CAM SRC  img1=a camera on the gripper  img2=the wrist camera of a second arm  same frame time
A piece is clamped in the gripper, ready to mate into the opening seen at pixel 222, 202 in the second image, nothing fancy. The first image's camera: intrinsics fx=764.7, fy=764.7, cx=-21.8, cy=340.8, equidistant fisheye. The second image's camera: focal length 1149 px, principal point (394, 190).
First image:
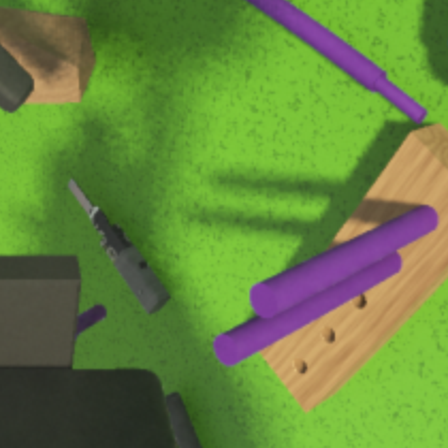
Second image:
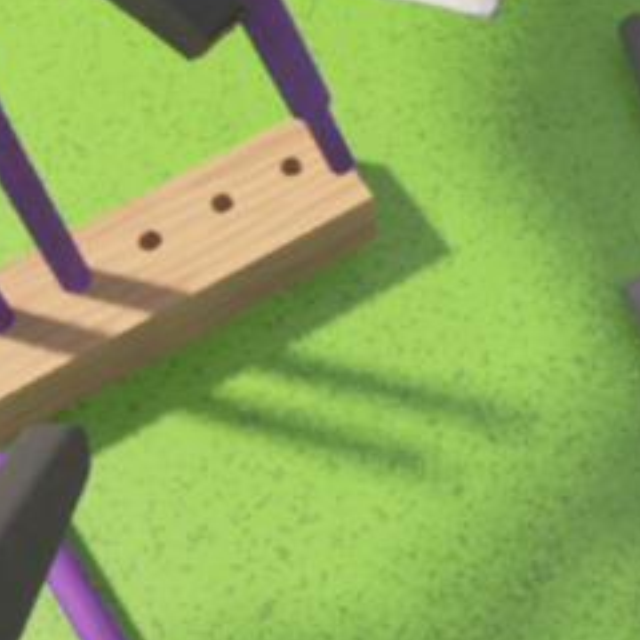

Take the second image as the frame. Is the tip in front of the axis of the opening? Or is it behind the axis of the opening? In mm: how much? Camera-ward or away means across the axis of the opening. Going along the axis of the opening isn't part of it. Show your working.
The second image: tip at (342, 165), opening at (222, 202)
The first image: tip at (100, 310), opening at (327, 334)
Let g be the gap along the axis, d the offset away from the second image's camera, and s the offset to the right in the second image
s ≈ 19.0 mm
In the second image it looks 0.0 mm out along the axis: 0.57 g + 0.82 d - 0.07 s = 0.0
In the first image it looks -30.3 mm across the axis (down is positive): 1.0 d - 0.07 s = -30.3
Solving: g = 44.0 mm, d = -29.0 mm
Answer: In front, 29.0 mm
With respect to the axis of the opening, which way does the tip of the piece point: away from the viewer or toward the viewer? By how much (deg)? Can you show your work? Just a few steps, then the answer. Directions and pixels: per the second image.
Tip at (342, 165)
20 mm back along its center line: (288, 63)
If it were straight, that would be at (328, 68)
The difference has a component of 18.0 px away from the viewer
At about 6.43 px/mm, that's 18.0 / 6.43 = 2.8 mm
Its rear end leans asin(2.8 / 20) = 8° that way, so its tip points toward the viewer
Answer: Toward, 8 degrees
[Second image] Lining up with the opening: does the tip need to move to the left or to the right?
Left
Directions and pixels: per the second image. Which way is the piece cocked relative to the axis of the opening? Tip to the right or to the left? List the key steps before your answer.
Tip at (342, 165)
20 mm back along its center line: (288, 63)
If it were straight, that would be at (328, 68)
The difference has a component of 35.9 px to the left
At about 8.37 px/mm, that's 35.9 / 8.37 = 4.3 mm
Its rear end leans asin(4.3 / 20) = 12° that way, so its tip points to the right
Answer: Right
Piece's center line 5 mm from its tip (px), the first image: (87, 318)
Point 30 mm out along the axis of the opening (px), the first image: (248, 381)
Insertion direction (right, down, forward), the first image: [0.85, -0.34, 0.41]
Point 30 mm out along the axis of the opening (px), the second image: (188, 97)
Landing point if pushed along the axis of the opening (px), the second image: (365, 317)
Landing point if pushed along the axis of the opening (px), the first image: (228, 257)
